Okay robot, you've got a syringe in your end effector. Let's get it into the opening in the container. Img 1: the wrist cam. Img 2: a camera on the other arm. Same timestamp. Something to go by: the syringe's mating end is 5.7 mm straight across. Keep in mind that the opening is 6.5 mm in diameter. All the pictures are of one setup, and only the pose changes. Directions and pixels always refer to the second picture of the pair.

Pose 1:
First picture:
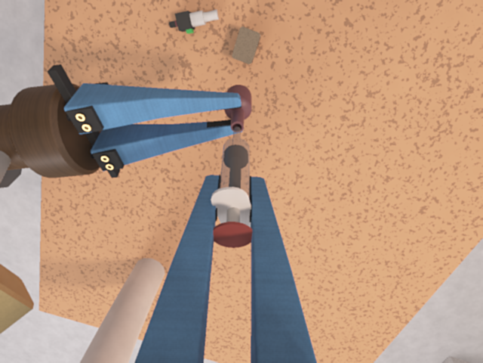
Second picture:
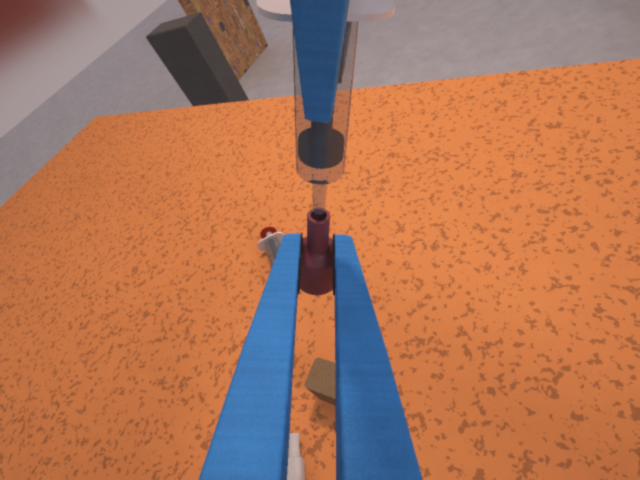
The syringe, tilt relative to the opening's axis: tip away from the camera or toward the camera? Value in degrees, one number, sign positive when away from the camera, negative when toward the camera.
0.0
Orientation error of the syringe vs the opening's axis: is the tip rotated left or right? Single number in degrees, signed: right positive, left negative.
0.0
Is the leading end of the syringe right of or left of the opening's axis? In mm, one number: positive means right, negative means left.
0.0
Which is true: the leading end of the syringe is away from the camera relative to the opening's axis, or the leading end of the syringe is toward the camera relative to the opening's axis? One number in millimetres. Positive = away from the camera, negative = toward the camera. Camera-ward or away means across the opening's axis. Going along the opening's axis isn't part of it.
0.0
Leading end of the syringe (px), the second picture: (318, 210)

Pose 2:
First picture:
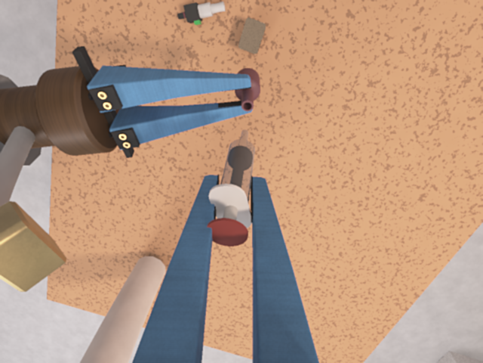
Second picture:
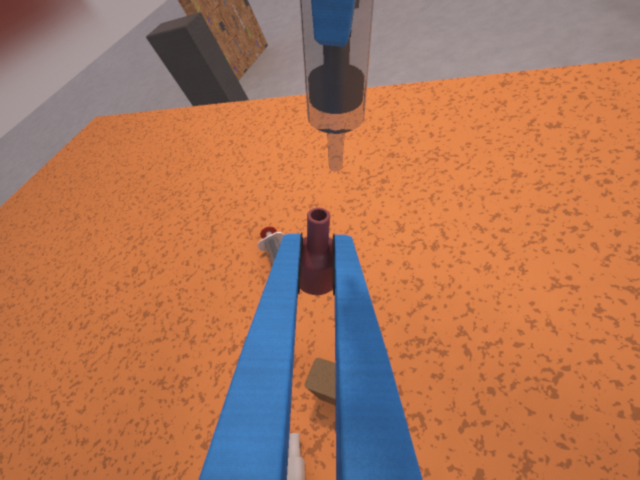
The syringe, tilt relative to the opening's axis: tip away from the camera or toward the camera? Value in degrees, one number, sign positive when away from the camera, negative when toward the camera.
5.3
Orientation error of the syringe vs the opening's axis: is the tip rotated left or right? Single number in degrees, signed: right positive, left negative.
3.0
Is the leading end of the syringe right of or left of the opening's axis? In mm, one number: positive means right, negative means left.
5.1
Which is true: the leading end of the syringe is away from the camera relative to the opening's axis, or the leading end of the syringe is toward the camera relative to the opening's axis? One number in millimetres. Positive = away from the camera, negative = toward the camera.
-2.0
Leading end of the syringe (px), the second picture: (335, 166)
